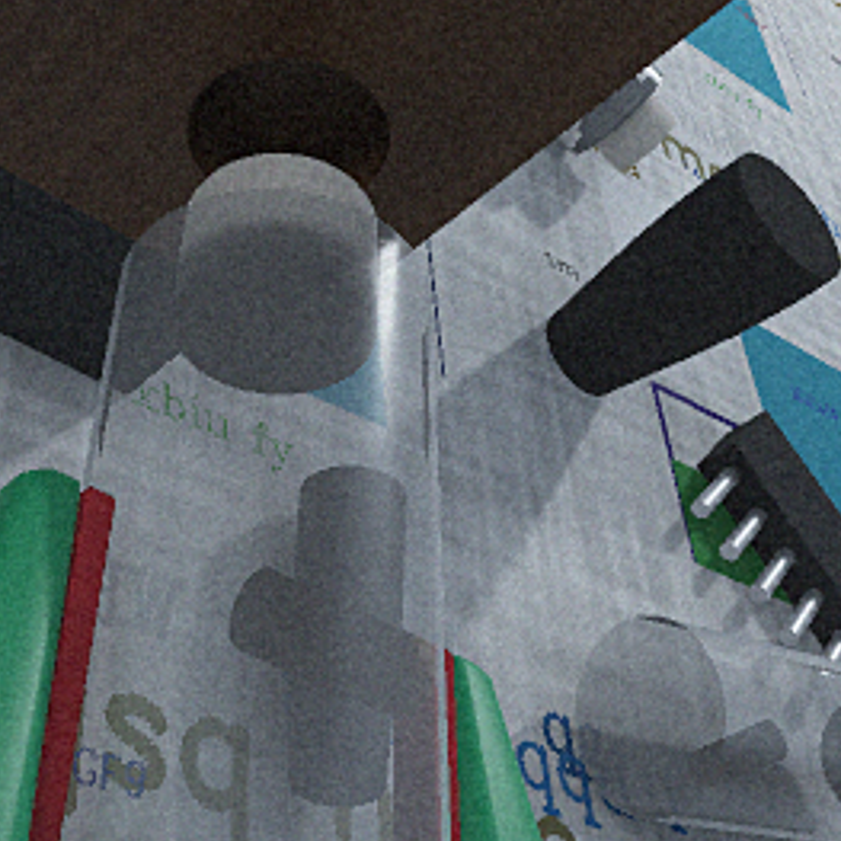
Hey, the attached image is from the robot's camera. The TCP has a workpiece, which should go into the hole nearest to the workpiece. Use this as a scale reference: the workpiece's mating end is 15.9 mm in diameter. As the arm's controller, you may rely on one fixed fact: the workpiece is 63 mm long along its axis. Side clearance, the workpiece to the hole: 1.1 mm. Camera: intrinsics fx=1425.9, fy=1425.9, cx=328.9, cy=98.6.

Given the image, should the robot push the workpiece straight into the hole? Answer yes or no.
Yes. It's lined up and straight, so slide it straight in.
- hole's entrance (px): [288, 137]
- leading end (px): [282, 219]
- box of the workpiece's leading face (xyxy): [191, 153, 372, 280]
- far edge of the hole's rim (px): [282, 209]
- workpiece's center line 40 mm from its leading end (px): [246, 684]
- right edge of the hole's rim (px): [390, 145]
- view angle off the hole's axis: 42°
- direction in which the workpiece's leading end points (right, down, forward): [0.03, -0.65, 0.76]
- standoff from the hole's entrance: 10.2 mm
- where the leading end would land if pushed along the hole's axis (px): [288, 137]
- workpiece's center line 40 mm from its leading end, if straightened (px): [246, 684]
